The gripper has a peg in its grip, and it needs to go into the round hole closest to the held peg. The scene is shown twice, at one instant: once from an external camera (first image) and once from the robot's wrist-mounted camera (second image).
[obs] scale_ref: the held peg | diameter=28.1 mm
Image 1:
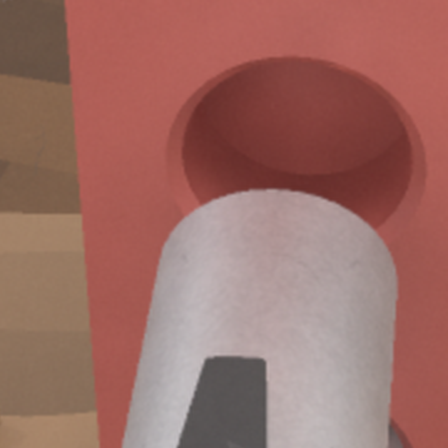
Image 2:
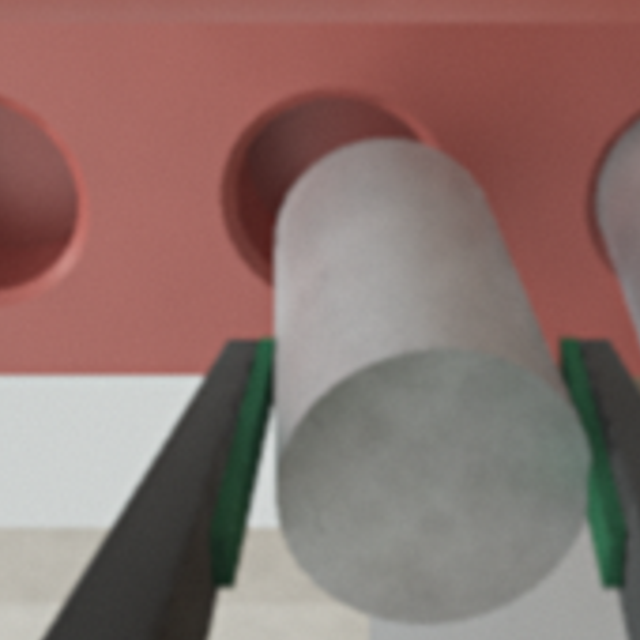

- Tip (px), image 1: (277, 280)
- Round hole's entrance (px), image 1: (296, 167)
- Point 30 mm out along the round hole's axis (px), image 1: (272, 326)
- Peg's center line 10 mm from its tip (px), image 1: (270, 341)
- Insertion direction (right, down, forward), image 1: [0.02, -0.49, 0.87]
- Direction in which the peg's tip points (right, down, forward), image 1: [0.02, -0.57, 0.82]
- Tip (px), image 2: (385, 244)
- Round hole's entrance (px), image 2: (337, 201)
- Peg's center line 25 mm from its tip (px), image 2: (402, 325)
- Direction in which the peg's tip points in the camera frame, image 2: [-0.09, -0.39, 0.92]
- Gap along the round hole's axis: 13.2 mm
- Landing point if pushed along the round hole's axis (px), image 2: (388, 209)
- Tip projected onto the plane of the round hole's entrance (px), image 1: (287, 213)
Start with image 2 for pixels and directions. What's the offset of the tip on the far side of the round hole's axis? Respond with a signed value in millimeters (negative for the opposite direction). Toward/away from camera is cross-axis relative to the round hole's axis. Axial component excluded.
+0.2
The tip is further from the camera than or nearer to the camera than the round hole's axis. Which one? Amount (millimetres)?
0.2 mm further
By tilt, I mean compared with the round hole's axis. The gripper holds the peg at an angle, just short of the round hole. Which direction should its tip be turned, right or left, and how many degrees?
Right, 5 degrees
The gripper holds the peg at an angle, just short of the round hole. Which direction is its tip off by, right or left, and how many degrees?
Left, 5 degrees
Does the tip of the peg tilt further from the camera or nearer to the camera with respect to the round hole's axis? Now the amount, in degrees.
1° further
